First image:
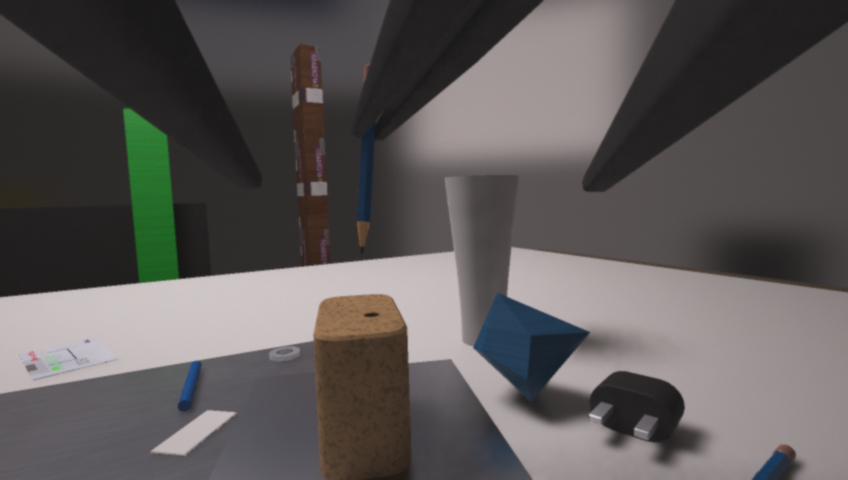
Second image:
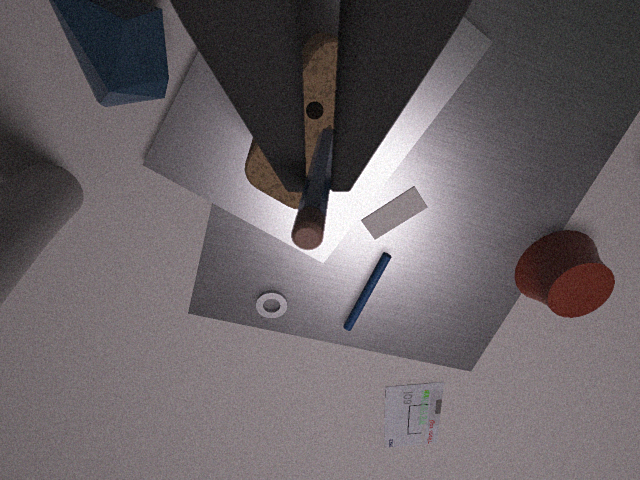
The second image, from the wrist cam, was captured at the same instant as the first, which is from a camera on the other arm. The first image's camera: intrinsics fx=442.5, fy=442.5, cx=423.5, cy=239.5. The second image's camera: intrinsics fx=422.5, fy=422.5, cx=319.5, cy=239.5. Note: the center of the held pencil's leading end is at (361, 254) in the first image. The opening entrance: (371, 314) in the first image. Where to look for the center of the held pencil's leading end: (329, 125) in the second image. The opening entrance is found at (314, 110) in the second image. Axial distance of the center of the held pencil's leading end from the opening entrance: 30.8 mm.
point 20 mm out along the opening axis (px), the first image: (370, 275)
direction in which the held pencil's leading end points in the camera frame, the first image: [-0.05, 1.00, -0.01]
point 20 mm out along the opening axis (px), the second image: (317, 120)
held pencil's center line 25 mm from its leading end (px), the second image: (326, 144)
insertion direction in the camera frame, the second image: [-0.06, -0.47, 0.88]
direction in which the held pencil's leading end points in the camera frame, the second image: [0.07, -0.49, 0.87]
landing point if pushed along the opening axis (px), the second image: (324, 110)
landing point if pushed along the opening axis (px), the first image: (364, 316)
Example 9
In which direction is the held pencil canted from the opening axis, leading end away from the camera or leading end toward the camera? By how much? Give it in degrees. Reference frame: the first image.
toward, 6 degrees
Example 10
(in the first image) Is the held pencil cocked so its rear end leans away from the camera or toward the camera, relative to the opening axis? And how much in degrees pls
away, 6 degrees
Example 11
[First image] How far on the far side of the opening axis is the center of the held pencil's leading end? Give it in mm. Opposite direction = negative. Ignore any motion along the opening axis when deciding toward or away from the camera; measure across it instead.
-3
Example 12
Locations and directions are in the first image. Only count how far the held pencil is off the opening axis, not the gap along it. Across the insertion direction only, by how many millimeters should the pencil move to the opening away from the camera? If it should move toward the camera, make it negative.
+3 mm
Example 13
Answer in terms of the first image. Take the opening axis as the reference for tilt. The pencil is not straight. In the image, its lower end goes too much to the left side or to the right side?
left
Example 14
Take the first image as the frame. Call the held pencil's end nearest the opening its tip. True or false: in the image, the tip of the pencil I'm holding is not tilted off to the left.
False
